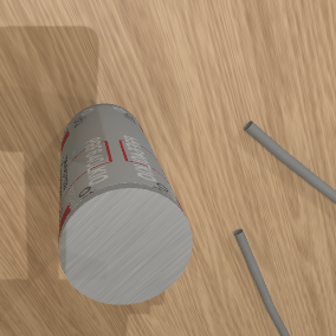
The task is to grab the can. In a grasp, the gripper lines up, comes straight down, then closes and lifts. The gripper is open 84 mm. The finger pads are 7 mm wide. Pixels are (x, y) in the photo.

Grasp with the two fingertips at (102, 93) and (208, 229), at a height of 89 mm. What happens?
It slips out as the fingers close.
